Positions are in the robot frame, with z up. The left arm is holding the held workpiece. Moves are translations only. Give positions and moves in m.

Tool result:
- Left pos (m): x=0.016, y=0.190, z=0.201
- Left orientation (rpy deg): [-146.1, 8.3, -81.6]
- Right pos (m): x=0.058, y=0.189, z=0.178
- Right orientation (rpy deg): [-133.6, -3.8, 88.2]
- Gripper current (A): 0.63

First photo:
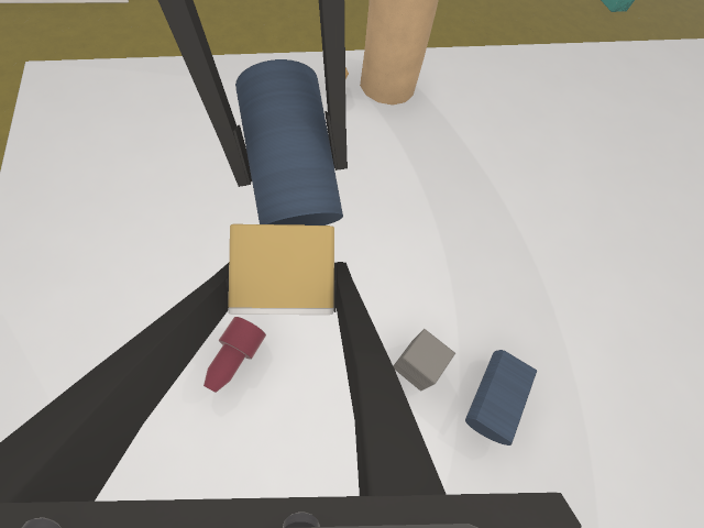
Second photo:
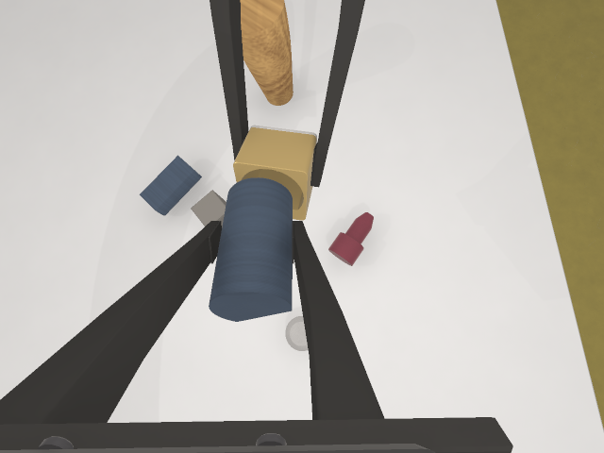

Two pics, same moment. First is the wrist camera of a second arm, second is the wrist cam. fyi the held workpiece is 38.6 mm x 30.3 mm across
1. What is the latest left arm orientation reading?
[-146.1, 8.3, -81.6]
